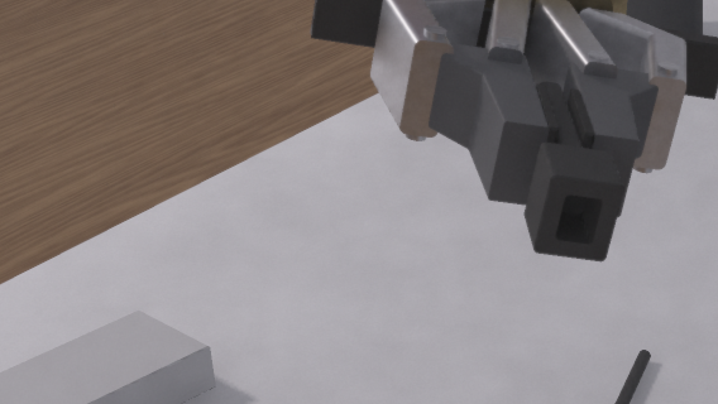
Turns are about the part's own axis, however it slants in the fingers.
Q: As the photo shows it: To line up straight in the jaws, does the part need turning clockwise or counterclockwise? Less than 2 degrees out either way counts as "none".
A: none
